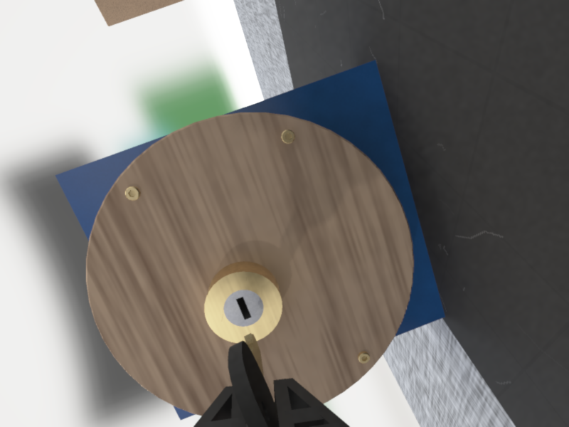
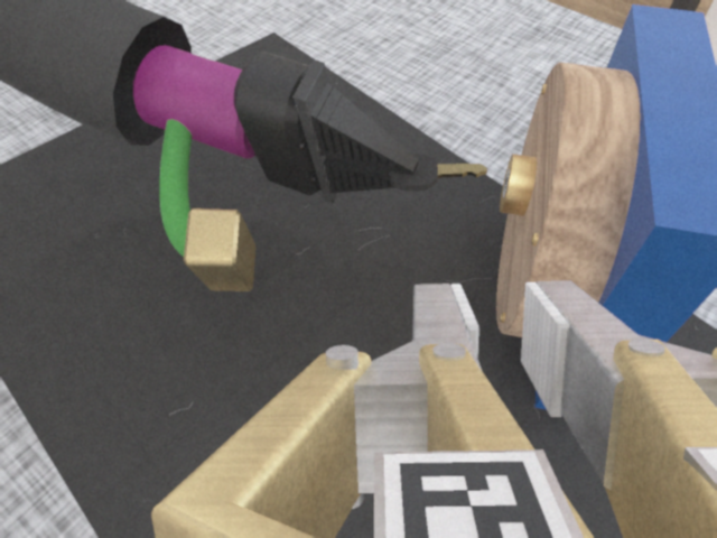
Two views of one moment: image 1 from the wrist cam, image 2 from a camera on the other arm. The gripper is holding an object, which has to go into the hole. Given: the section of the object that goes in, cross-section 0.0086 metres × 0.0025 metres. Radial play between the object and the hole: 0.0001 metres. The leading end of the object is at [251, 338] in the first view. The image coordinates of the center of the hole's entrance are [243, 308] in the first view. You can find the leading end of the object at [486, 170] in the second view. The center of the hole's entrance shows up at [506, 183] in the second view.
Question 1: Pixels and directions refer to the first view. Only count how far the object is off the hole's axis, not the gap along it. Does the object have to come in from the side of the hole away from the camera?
Yes
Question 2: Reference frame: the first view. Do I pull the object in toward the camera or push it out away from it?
Pull it in toward the camera, 6.3 mm.
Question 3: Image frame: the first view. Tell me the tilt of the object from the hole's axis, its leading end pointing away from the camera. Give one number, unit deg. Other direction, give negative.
11
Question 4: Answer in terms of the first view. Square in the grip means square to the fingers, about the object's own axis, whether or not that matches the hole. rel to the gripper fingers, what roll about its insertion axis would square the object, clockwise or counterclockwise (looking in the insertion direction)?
clockwise
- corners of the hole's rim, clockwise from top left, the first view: [235, 299], [242, 296], [251, 317], [244, 319]
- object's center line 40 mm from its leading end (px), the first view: [257, 405]
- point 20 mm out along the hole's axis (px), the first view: [242, 338]
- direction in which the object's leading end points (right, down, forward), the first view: [-0.13, 0.00, 0.99]
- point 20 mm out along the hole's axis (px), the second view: [465, 176]
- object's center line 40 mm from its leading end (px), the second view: [406, 172]
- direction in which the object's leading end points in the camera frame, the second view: [0.99, 0.00, -0.10]
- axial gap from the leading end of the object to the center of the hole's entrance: 9.9 mm
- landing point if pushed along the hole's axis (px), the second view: [507, 174]
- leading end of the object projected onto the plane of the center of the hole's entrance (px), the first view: [251, 323]
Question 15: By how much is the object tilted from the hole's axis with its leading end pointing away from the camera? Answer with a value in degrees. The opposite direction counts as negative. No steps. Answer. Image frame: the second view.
3
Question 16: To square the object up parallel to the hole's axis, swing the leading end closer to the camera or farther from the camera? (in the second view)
closer
